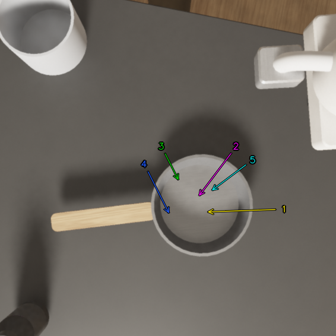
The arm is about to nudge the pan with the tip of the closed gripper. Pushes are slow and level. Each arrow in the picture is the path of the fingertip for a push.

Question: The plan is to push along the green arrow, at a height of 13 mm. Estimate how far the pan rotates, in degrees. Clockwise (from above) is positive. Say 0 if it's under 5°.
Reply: 0
